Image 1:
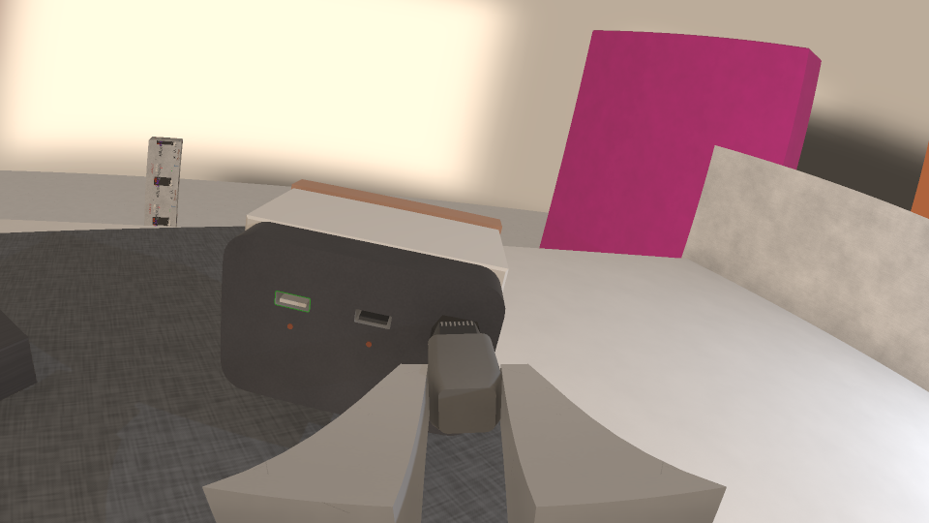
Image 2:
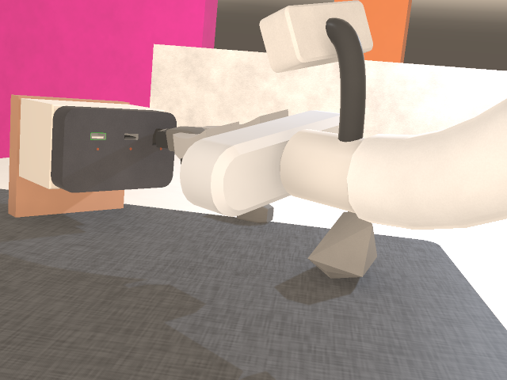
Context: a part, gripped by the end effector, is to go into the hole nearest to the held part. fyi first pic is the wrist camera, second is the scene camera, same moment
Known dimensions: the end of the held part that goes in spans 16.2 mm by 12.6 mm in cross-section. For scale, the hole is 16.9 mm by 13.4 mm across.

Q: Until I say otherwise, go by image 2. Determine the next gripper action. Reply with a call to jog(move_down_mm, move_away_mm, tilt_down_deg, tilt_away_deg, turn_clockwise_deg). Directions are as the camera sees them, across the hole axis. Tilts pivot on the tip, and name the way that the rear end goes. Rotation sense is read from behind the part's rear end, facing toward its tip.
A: jog(0.0, -0.3, 5, -2, 12)
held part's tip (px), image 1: (456, 338)
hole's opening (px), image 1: (455, 336)
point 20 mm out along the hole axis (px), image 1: (454, 366)
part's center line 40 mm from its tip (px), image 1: (465, 399)
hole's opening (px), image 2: (161, 137)
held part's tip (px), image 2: (163, 137)
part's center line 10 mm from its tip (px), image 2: (171, 138)
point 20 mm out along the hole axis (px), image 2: (176, 140)
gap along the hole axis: 2 mm
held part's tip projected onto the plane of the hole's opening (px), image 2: (161, 137)
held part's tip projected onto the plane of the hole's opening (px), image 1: (456, 336)
